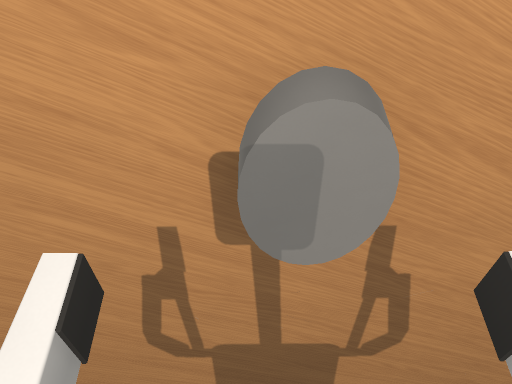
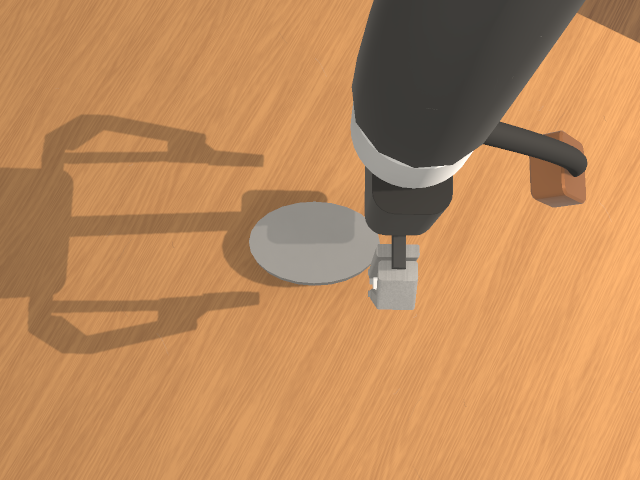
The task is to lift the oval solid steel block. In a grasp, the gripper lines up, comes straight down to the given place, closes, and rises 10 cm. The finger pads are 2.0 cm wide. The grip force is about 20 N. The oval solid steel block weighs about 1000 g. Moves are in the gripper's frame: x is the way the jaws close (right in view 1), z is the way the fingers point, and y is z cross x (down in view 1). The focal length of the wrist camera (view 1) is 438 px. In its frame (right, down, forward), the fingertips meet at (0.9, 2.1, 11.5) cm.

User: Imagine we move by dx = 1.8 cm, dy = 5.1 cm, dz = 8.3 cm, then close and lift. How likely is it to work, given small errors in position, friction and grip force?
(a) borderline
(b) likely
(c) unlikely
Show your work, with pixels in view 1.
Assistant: Open fingertips: (202, 175) and (419, 174)
Their height above the table: 0.6 cm
Way in: clear.
The fingers overlap it by 1.4 cm from their tips.
Width at the pads: 7.1 cm
Once gripped, the pads press on it head-on.
Weight: about 1000 g
Center of mass: (313, 183), 0.2 cm horizontally from the middle of where it's gripped
The pads can hold that.
Answer: b

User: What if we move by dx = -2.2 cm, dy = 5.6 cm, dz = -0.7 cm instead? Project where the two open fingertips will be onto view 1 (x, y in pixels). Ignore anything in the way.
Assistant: (71, 375) and (367, 373)

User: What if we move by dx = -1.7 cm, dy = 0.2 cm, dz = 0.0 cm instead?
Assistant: (33, 277) and (421, 275)

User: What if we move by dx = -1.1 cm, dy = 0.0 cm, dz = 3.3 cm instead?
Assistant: (83, 180) and (414, 179)

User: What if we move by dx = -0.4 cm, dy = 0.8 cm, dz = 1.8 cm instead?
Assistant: (101, 236) and (441, 234)
